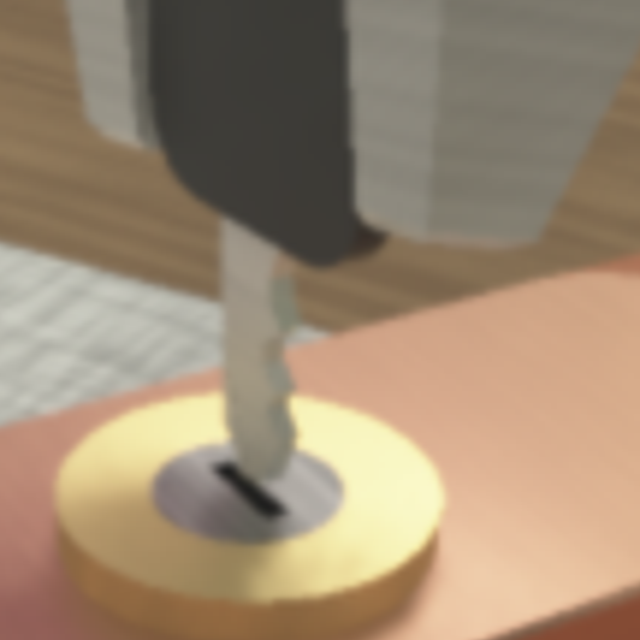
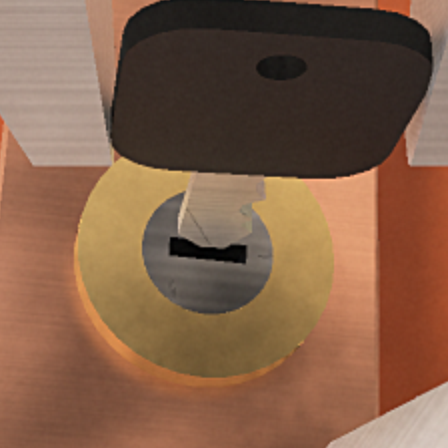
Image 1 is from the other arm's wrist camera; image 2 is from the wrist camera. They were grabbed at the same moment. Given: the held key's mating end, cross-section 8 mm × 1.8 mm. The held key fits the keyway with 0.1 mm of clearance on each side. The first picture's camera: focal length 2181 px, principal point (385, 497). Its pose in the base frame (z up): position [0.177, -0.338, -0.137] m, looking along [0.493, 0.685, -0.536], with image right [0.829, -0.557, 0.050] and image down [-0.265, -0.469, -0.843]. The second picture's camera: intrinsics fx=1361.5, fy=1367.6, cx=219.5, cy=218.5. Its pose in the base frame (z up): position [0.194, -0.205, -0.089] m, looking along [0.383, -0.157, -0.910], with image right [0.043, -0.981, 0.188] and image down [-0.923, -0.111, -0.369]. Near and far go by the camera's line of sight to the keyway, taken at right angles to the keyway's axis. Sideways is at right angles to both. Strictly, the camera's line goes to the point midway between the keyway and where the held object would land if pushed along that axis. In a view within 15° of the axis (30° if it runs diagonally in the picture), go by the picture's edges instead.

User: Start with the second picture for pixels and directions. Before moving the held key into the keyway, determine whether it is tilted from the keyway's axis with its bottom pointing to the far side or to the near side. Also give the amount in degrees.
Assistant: 0°

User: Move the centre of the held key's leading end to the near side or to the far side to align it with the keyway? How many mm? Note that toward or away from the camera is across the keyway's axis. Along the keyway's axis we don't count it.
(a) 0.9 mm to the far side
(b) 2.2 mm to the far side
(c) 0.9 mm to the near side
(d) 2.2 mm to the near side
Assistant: c

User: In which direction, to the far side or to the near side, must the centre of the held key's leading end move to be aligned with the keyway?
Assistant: Near side

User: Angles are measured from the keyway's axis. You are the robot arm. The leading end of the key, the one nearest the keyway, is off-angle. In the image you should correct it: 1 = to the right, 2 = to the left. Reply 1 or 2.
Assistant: 2

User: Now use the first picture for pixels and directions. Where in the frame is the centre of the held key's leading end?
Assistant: (262, 475)

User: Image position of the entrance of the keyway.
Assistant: (249, 489)

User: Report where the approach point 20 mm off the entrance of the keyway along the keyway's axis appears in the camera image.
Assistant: (254, 233)

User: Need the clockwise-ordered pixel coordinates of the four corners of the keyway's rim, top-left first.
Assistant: (207, 466), (232, 459), (292, 513), (266, 521)

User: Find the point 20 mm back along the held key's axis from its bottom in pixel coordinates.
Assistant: (265, 211)

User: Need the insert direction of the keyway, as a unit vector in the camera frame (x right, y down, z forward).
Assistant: [-0.05, 0.84, 0.54]

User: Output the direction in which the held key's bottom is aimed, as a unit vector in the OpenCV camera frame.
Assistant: [-0.04, 0.87, 0.50]

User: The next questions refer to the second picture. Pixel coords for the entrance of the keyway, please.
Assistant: (208, 250)

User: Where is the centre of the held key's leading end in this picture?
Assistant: (212, 239)

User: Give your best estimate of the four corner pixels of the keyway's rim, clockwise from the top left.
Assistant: (169, 236), (246, 245), (246, 264), (168, 255)

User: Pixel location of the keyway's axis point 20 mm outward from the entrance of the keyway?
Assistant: (247, 173)

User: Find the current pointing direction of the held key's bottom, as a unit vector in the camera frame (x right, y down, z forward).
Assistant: [-0.14, 0.39, 0.91]

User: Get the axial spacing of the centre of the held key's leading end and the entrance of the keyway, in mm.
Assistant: 1.1

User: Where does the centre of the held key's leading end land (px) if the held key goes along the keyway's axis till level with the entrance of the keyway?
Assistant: (210, 242)

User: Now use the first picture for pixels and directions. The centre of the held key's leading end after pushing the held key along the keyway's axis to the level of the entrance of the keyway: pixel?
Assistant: (261, 488)

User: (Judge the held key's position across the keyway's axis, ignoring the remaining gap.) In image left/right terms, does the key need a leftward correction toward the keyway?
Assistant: Yes
